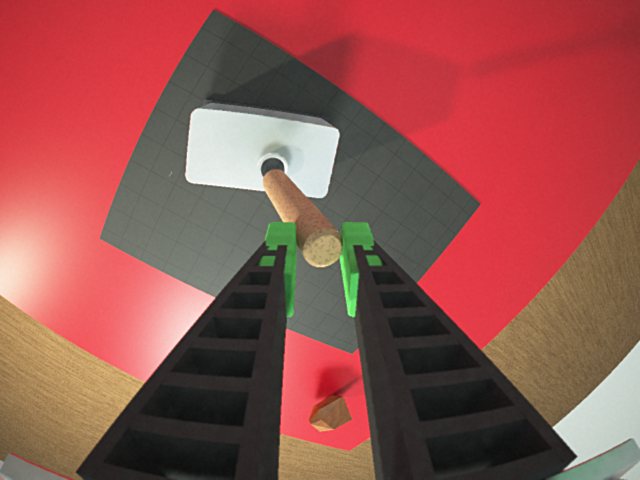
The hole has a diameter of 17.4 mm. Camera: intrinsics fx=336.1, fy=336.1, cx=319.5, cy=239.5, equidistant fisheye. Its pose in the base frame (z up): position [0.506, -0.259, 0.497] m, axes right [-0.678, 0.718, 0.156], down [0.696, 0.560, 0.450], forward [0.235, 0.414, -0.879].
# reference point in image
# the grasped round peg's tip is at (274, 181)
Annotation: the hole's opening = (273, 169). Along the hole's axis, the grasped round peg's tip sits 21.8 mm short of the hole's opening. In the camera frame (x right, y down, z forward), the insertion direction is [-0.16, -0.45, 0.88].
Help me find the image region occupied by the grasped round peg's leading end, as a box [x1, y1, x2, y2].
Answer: [265, 171, 284, 190]
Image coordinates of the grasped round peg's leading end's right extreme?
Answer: (284, 179)
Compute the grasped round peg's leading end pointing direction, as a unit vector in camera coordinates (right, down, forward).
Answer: [-0.32, -0.42, 0.85]
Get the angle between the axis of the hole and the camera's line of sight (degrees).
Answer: 14.9 deg
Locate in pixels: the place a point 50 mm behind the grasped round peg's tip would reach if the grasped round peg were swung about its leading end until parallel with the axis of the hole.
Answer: (277, 209)
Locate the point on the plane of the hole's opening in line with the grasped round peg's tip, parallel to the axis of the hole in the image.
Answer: (273, 172)
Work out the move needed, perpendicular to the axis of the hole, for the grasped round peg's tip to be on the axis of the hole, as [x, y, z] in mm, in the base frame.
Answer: [-1.0, -1.6, 0.0]
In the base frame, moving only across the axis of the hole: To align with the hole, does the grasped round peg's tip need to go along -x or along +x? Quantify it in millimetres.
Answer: -x, 1.0 mm
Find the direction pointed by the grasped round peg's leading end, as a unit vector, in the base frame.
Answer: [0.12, -0.11, -0.99]
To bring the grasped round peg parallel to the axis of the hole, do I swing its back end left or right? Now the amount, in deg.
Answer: left, 9.4 deg
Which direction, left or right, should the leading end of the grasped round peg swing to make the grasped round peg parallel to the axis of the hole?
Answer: right
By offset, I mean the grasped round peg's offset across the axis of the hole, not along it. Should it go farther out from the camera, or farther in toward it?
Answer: Farther in toward the camera, 1.8 mm.
